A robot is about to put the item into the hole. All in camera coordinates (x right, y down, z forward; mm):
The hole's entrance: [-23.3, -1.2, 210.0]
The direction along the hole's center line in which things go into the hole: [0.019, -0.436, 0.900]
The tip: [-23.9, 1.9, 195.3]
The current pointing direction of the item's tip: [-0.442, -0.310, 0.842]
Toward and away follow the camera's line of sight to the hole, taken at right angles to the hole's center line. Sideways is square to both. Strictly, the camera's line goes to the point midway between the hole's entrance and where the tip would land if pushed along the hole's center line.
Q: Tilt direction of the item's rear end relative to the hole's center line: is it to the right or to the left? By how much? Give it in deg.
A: 24 deg right

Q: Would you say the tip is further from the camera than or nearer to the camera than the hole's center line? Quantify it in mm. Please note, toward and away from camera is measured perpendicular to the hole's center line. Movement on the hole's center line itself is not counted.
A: 3 mm nearer

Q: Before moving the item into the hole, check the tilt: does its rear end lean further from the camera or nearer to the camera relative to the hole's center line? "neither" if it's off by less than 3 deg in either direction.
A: Nearer

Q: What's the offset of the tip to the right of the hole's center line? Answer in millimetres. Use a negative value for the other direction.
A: -1
